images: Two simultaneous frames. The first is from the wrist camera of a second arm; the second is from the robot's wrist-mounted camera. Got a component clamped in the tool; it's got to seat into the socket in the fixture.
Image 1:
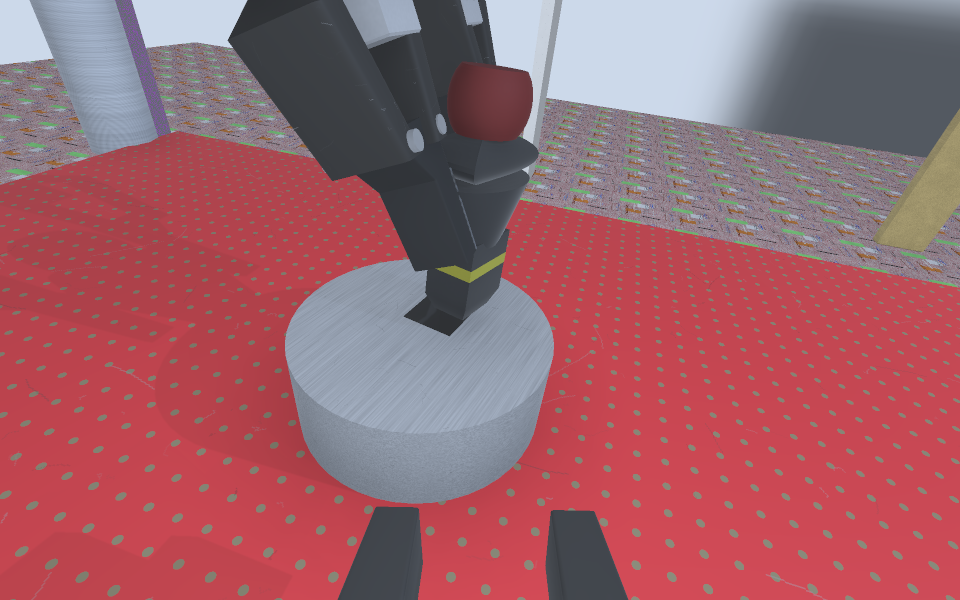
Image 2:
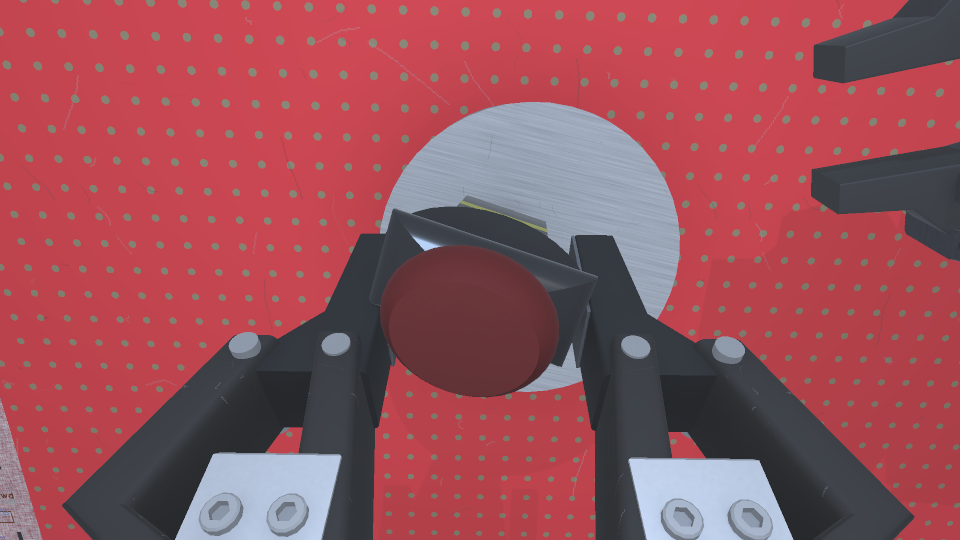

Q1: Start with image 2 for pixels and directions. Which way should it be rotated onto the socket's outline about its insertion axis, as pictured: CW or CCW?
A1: CCW
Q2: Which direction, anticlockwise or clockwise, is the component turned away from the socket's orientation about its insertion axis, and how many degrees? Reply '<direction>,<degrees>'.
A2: clockwise,4
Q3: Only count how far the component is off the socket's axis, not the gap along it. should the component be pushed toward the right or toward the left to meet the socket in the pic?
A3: toward the left
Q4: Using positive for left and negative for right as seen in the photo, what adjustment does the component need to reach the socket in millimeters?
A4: +3.0 mm
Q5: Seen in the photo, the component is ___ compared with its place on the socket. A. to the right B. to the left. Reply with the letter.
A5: A
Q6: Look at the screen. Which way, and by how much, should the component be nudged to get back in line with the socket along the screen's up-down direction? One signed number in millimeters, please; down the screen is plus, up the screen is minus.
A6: +6.6 mm
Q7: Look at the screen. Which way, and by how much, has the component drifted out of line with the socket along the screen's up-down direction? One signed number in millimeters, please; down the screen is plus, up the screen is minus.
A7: -6.6 mm
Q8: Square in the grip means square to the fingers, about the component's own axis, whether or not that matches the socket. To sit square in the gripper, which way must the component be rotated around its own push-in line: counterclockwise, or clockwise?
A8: It must be rotated counterclockwise, by 17 degrees.
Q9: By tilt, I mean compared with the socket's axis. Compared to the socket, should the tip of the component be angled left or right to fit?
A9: Left.
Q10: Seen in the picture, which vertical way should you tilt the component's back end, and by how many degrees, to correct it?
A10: Down, 2°
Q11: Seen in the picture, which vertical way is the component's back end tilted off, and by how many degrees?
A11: Up, 2°
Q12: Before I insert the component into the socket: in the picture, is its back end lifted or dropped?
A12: Lifted
